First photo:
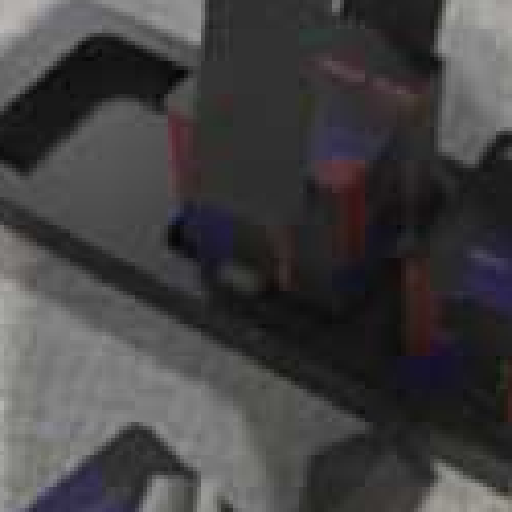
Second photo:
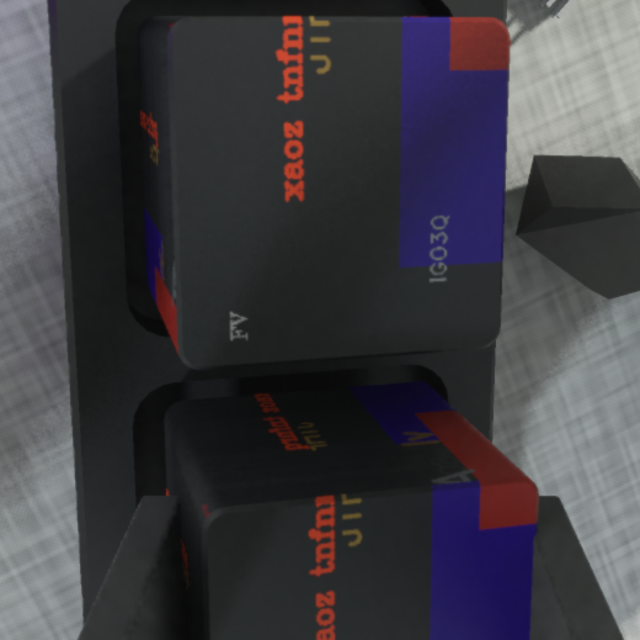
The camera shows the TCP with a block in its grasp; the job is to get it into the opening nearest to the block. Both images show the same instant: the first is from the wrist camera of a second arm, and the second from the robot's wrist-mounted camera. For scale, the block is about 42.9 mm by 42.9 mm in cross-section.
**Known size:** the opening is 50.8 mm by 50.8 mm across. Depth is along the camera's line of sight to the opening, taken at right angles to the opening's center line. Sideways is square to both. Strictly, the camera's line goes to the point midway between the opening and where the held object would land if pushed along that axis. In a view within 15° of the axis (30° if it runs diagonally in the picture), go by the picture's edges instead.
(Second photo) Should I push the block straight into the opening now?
Yes. It's lined up and straight, so slide it straight in.
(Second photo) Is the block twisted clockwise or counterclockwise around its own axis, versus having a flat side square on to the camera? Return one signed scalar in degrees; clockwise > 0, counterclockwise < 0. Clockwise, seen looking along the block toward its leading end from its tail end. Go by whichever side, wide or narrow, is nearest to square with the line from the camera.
26
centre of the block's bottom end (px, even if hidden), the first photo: (312, 213)
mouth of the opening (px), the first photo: (307, 214)
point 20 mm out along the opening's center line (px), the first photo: (304, 155)
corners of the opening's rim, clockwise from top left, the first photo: (277, 106), (456, 186), (342, 340), (152, 242)
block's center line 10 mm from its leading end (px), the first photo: (311, 184)
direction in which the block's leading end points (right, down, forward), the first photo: [-0.01, 0.64, 0.77]
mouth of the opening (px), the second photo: (297, 524)
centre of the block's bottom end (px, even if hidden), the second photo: (303, 518)
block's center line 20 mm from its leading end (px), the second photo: (334, 574)
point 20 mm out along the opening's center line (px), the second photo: (326, 580)
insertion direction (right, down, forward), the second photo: [-0.26, -0.23, 0.94]
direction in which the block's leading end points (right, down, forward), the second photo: [-0.26, -0.23, 0.94]
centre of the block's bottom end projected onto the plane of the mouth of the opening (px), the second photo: (300, 512)
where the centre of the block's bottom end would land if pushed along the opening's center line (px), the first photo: (312, 219)
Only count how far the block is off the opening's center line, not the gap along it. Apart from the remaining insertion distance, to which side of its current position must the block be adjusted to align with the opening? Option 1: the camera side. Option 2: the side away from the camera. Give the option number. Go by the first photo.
2
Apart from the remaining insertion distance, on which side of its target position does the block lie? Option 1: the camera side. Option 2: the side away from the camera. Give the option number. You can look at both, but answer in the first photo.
1
